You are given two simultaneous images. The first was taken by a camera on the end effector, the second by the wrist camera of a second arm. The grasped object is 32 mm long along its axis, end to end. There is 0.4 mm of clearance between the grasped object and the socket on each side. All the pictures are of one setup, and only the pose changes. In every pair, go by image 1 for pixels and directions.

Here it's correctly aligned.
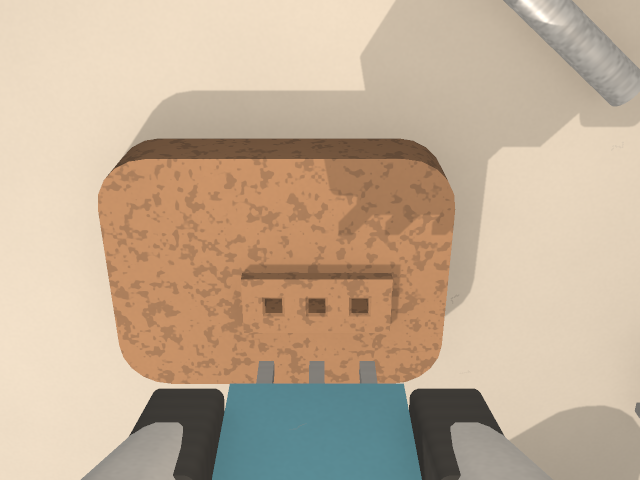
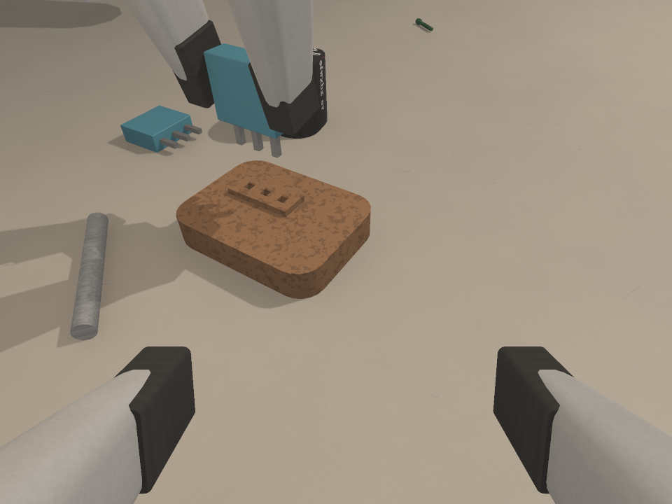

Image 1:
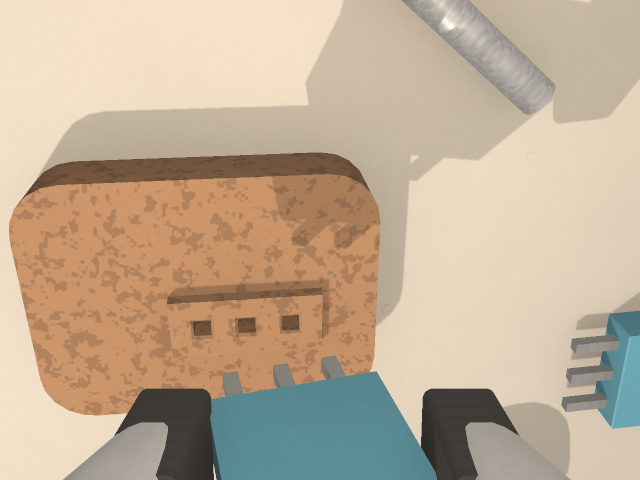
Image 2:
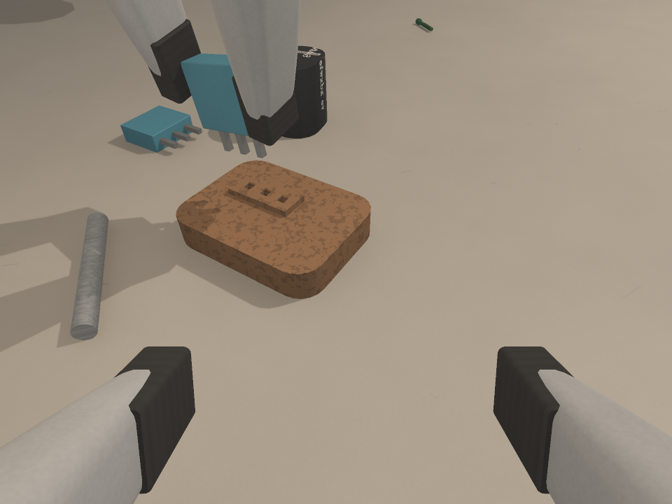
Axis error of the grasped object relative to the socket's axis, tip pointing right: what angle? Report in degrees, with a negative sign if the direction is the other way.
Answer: -8.5

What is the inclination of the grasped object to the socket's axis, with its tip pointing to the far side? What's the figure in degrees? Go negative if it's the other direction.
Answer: +0.2
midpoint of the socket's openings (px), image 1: [246, 326]
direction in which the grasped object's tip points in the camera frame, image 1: [-0.26, -0.41, 0.88]

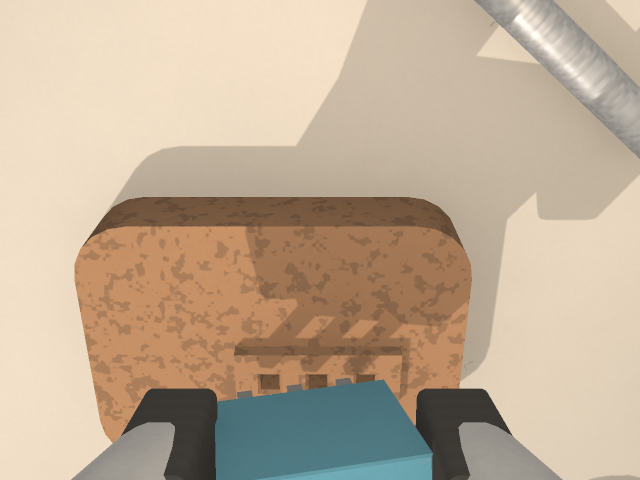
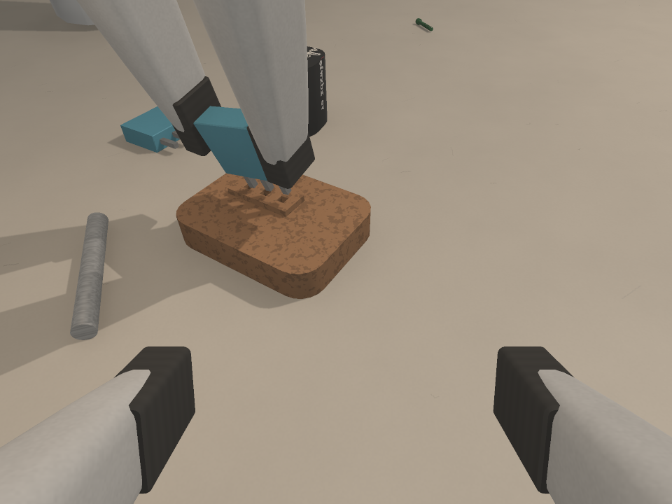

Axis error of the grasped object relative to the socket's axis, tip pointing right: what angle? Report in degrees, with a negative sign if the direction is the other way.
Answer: -8.8

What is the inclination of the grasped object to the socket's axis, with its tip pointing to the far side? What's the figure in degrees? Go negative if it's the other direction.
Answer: +15.6
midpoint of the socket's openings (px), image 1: [317, 384]
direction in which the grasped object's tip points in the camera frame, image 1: [-0.16, -0.18, 0.97]

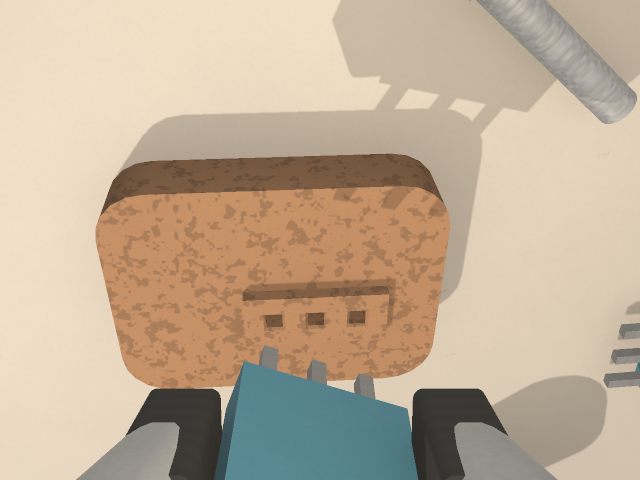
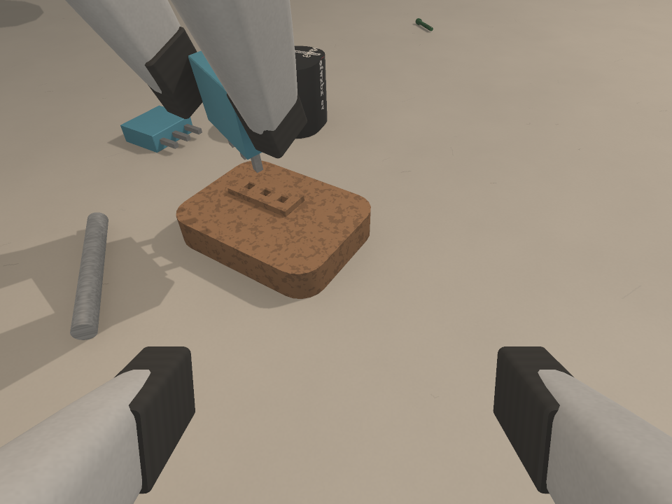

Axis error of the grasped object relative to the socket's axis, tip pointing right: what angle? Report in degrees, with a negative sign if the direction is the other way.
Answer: +3.6

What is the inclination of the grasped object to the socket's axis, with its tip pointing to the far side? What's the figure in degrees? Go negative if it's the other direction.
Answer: +9.6
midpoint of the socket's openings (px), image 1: [316, 320]
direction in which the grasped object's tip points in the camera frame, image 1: [0.00, -0.43, 0.90]

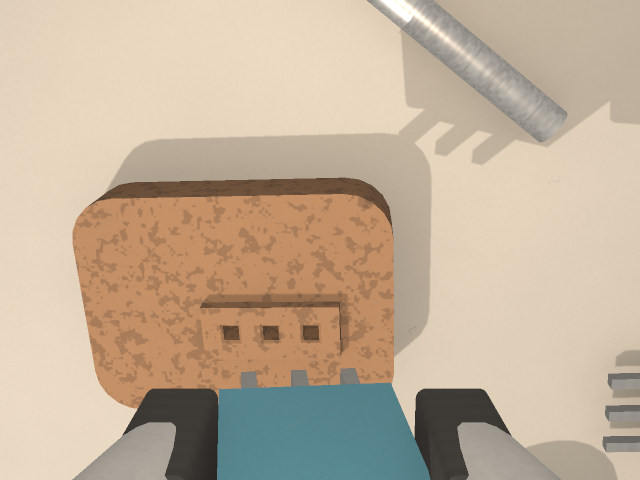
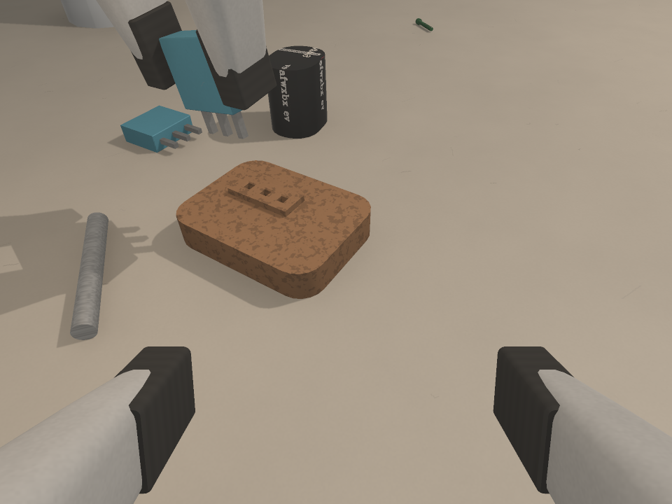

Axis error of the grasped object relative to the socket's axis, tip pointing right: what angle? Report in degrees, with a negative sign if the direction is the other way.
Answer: -11.3

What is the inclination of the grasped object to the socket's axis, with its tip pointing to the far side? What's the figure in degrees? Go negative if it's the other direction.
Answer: +2.8
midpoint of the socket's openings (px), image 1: [270, 334]
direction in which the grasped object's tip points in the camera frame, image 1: [-0.13, -0.34, 0.93]

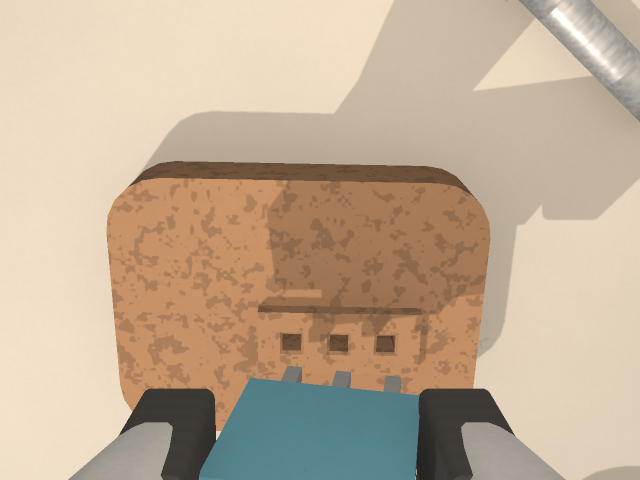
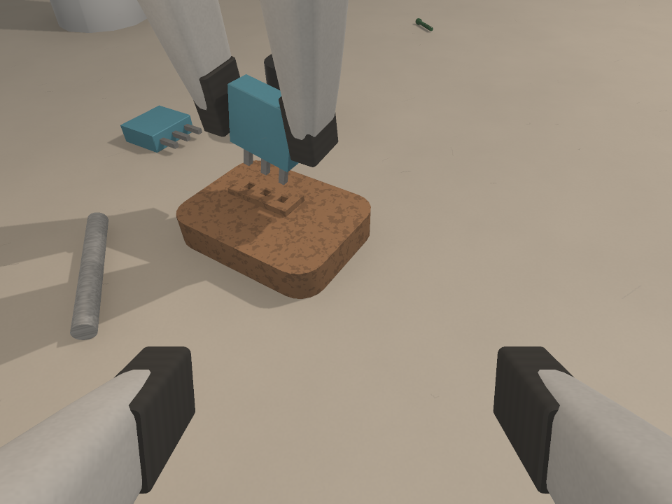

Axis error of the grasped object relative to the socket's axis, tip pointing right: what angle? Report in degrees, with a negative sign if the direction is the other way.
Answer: +10.9

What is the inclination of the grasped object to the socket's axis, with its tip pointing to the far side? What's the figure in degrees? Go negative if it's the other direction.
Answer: +1.0
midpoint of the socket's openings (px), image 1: [339, 344]
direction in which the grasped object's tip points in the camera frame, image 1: [0.19, -0.32, 0.93]
